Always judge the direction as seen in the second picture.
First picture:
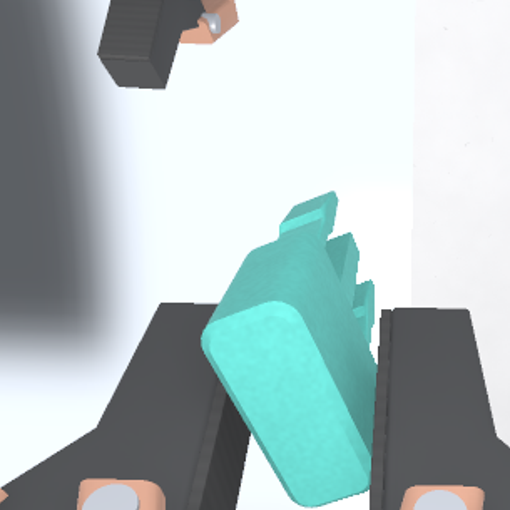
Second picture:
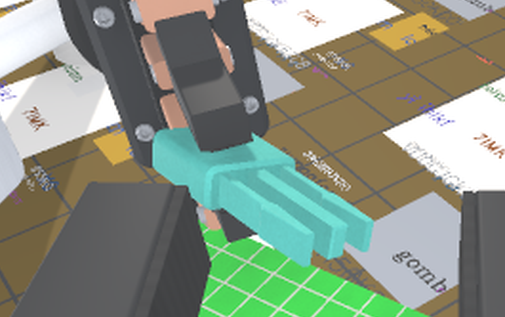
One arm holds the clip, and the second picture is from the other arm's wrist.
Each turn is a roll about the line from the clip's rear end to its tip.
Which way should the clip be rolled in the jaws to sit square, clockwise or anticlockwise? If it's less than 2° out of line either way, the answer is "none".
Anticlockwise
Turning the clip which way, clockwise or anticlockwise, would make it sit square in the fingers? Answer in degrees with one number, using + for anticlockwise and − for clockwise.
22
